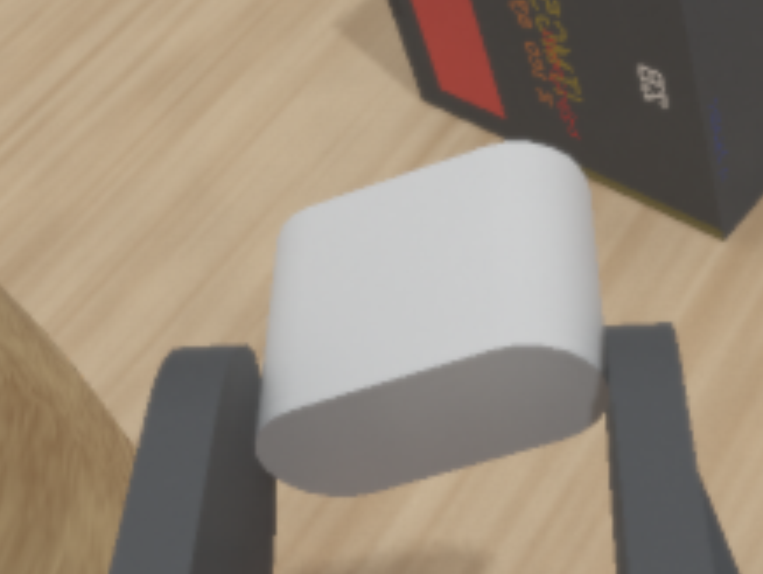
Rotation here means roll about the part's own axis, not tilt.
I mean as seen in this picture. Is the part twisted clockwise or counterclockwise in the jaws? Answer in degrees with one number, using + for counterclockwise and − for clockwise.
21
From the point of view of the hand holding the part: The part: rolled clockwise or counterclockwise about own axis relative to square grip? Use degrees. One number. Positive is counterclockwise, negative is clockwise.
21
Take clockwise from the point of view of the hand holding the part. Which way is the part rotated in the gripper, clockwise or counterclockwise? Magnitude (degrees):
21° counterclockwise
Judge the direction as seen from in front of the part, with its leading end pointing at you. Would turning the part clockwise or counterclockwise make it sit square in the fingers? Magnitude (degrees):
21° counterclockwise
